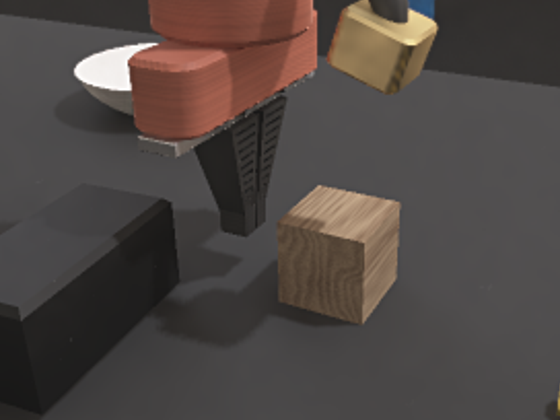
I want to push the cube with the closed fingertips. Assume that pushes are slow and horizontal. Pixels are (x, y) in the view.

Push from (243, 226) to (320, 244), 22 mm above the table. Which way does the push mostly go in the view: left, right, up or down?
right

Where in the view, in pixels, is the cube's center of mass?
(339, 252)

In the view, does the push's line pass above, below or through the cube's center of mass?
Through it

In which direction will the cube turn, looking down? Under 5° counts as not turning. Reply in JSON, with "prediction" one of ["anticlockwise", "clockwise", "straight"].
{"prediction": "straight"}
